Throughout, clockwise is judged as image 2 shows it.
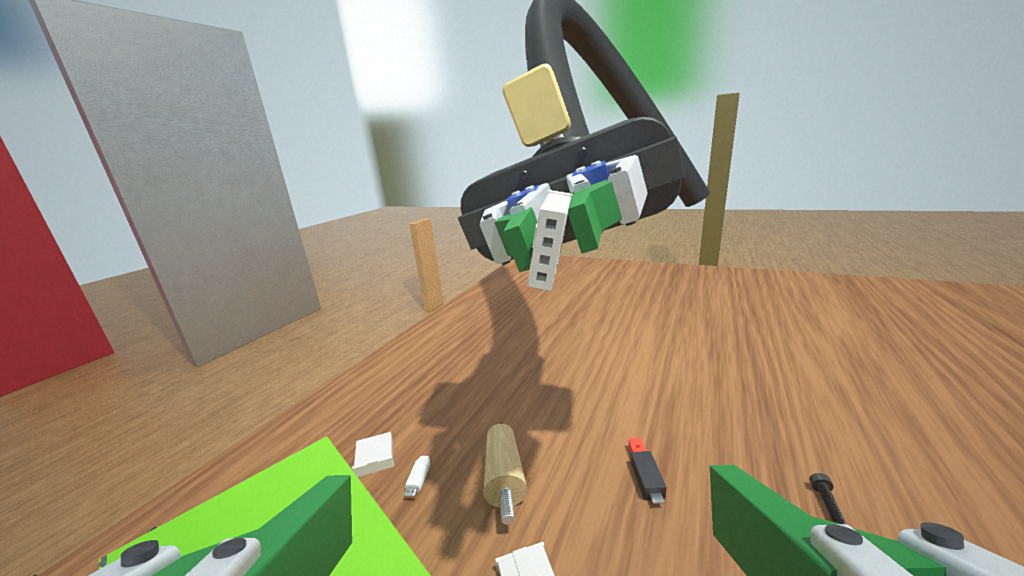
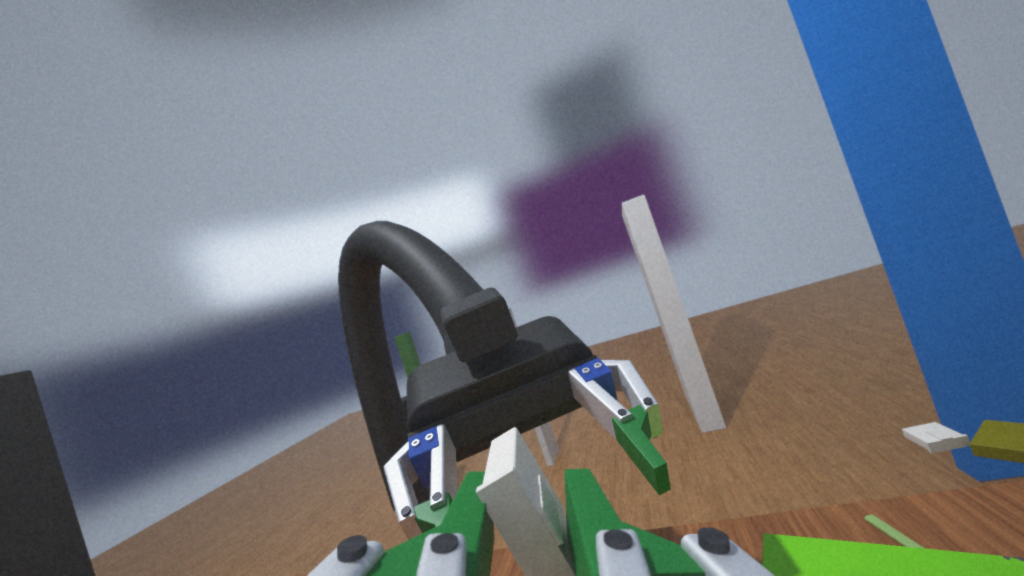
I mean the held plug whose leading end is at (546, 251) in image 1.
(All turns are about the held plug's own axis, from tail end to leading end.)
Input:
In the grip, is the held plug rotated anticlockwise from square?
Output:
Yes

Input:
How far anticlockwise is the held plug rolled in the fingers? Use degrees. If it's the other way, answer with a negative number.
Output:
+29
